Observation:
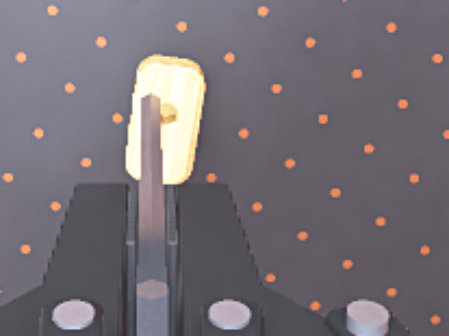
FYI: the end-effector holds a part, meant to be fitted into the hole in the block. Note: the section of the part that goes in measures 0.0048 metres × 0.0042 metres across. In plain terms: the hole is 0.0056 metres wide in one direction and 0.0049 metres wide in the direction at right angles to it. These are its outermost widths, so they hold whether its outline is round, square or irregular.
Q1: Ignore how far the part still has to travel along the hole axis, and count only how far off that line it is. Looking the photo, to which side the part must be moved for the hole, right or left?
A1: Right
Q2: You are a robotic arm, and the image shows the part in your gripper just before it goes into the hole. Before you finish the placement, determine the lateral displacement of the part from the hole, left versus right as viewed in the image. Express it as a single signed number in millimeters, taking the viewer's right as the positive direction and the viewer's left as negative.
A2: -3.7 mm
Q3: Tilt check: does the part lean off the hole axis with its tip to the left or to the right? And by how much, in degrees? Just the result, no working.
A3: 0°
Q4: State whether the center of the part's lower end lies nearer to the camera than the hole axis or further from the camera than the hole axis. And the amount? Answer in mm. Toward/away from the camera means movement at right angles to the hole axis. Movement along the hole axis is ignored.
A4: Nearer, 7.5 mm
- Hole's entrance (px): [167, 115]
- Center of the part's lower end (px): [150, 102]
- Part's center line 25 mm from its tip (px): [151, 147]
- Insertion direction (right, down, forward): [0.00, -0.18, 0.98]
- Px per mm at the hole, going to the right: 4.2
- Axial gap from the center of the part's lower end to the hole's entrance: 11.2 mm
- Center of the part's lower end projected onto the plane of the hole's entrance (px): [150, 85]
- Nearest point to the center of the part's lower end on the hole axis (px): [168, 133]
